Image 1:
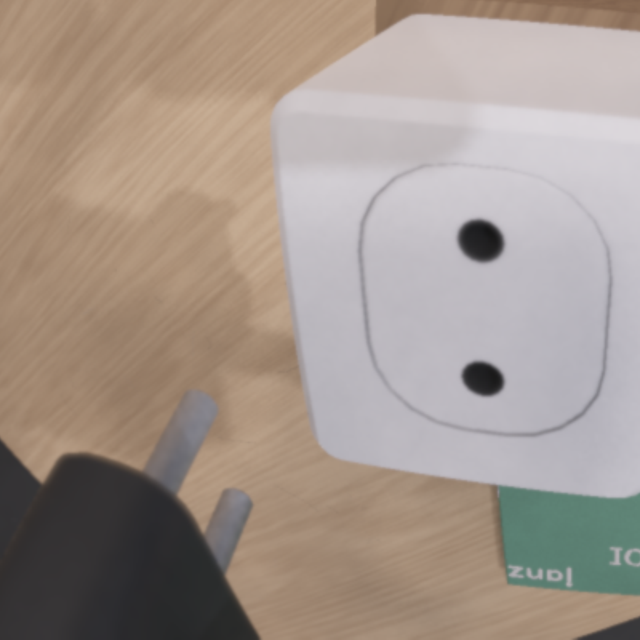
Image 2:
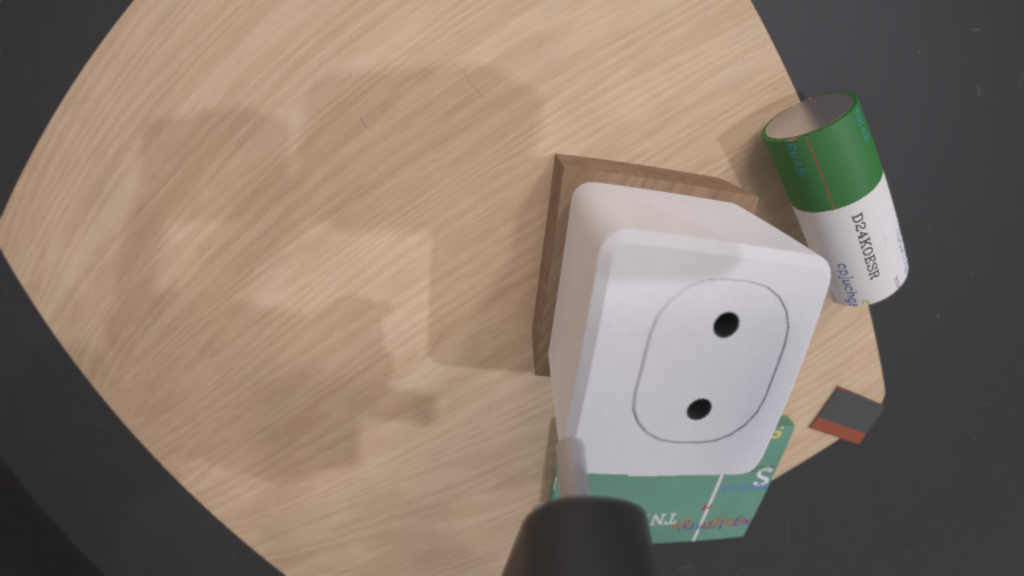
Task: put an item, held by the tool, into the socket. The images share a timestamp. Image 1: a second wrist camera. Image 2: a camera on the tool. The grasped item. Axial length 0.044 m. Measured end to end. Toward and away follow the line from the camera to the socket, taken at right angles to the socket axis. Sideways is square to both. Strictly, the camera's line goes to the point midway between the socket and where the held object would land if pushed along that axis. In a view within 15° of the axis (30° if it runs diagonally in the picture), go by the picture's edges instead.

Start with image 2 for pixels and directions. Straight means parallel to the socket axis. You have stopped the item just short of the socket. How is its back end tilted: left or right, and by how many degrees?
Left, 4.6°
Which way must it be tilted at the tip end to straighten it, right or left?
left
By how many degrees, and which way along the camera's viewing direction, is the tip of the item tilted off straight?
9.5° toward the camera
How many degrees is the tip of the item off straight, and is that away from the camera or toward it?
9.5°, toward the camera
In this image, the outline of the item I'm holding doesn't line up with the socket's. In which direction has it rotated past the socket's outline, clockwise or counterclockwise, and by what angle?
Clockwise, 3.8°.
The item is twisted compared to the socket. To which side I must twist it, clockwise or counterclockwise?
Counterclockwise
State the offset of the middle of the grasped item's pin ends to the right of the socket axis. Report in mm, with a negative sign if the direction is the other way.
-33.1
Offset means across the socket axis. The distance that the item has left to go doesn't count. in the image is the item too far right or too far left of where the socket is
too far left
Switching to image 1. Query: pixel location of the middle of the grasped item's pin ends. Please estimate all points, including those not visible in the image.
[221, 451]
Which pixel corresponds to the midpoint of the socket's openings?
[481, 313]
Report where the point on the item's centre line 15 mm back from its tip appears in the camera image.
[174, 554]
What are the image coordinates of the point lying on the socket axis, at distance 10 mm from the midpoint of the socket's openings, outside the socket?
[461, 363]
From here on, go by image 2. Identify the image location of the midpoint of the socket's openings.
[712, 369]
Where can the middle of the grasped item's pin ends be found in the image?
[555, 477]
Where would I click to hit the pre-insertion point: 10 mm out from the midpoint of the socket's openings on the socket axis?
[731, 398]
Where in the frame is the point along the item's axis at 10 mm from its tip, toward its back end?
[558, 528]
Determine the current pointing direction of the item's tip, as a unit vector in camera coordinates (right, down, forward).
[0.01, -0.54, 0.84]
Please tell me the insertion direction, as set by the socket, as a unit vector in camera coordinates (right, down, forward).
[0.00, -0.38, 0.92]
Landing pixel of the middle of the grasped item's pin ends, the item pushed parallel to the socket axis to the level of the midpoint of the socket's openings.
[550, 423]
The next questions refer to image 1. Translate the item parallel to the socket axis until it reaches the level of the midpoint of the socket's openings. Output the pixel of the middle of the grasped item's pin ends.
[271, 377]
